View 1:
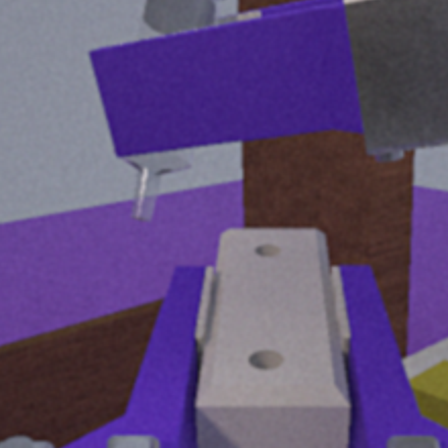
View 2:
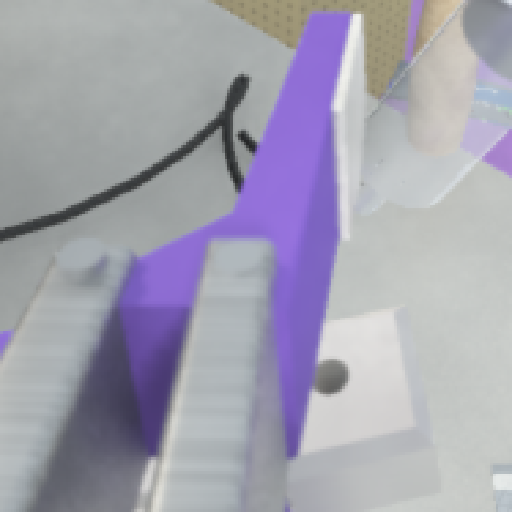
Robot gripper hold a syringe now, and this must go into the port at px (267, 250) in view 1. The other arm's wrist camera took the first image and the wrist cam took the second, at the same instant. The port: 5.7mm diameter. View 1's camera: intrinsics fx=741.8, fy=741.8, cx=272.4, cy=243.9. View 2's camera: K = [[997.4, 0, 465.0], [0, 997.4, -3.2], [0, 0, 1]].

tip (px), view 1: (141, 219)
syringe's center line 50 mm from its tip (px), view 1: (181, 2)
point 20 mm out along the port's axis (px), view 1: (267, 159)
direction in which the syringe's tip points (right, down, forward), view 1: [-0.16, 0.98, -0.12]
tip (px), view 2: (362, 204)
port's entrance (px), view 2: (330, 376)
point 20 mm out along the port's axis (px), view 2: (310, 296)
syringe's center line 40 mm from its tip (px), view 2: (492, 59)
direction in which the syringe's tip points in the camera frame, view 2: [-0.52, 0.63, 0.57]
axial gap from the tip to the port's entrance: 3.1 mm
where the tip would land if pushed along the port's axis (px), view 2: (364, 215)
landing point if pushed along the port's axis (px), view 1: (142, 232)
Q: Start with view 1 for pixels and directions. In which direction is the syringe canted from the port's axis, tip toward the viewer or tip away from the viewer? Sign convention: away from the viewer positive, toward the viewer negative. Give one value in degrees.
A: -31.9
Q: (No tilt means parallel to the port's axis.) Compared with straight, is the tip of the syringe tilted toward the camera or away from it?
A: The tip is tilted 31.9° toward the camera.
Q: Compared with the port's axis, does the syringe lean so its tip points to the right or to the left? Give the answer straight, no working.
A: left
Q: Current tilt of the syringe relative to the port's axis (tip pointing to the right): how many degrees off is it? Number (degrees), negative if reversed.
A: -12.6
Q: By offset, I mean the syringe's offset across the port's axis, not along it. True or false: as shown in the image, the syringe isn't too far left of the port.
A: False
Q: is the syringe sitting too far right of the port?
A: no
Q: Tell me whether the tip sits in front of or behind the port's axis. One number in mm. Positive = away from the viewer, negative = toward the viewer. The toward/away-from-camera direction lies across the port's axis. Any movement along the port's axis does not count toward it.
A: 11.9
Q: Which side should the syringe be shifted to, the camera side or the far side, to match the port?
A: The camera side, 11.9 mm.
